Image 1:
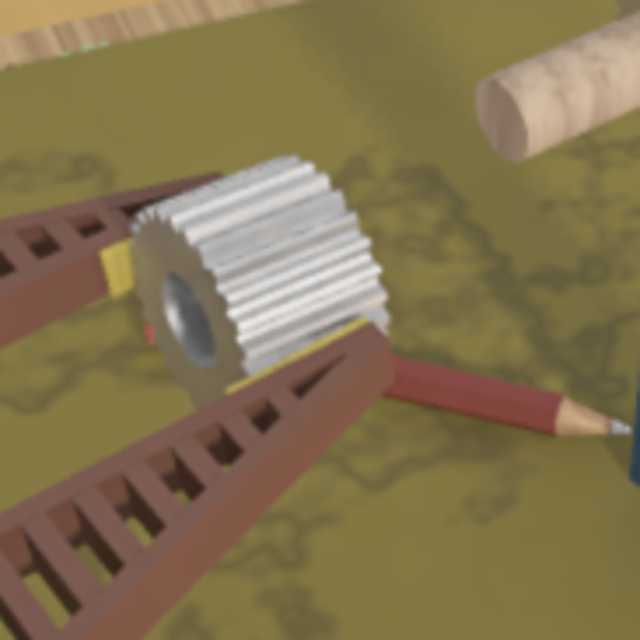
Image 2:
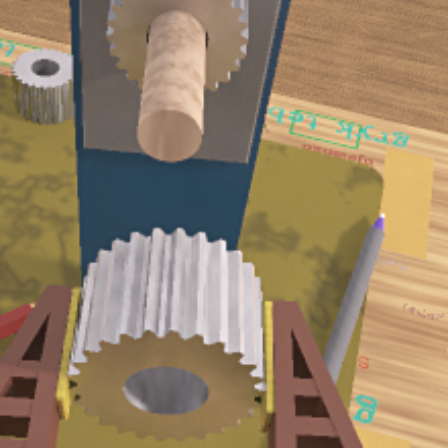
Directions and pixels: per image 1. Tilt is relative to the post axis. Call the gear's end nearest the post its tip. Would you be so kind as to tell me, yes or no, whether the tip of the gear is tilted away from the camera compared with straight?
Yes

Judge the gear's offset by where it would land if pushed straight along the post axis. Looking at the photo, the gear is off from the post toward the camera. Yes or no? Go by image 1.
No

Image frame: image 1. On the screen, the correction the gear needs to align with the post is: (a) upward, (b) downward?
(a) upward

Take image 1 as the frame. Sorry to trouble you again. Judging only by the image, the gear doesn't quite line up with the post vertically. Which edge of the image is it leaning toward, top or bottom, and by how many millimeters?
Bottom, 8.3 mm

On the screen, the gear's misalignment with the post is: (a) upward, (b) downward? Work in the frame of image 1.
(b) downward

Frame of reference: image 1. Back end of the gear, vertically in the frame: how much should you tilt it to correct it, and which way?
2°, down

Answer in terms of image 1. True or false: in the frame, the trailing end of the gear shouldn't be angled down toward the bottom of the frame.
False

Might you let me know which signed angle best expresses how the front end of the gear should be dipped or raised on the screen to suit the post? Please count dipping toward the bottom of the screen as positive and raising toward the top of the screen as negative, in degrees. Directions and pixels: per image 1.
-2°
